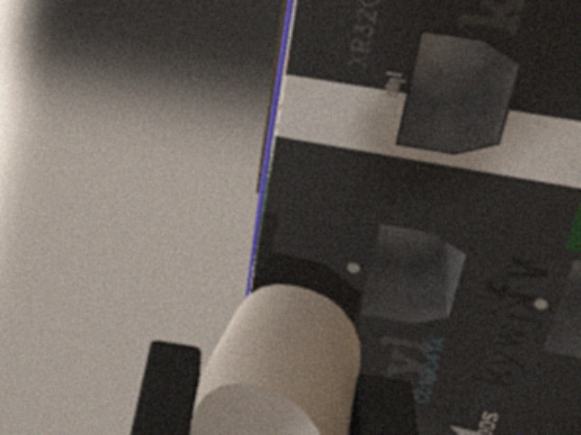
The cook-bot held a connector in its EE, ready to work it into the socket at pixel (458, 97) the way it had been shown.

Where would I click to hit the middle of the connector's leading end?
(309, 323)
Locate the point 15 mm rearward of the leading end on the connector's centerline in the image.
(290, 372)
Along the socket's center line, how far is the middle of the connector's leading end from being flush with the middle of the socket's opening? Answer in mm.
20.9 mm
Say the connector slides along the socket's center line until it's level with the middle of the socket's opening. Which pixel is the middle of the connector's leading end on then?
(312, 233)
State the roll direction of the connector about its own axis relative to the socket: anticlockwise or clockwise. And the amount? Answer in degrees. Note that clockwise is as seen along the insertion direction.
2.8° anticlockwise
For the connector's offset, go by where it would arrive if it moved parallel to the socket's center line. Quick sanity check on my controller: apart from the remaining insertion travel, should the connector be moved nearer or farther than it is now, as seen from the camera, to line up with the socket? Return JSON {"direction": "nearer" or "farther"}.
{"direction": "nearer"}
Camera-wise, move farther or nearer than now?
Nearer
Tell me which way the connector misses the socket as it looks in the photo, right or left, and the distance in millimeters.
Left, 25.3 millimeters
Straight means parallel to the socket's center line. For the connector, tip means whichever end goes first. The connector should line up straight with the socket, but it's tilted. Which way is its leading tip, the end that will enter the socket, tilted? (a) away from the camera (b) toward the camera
a
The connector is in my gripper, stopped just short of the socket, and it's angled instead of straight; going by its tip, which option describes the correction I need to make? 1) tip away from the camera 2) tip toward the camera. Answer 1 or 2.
2
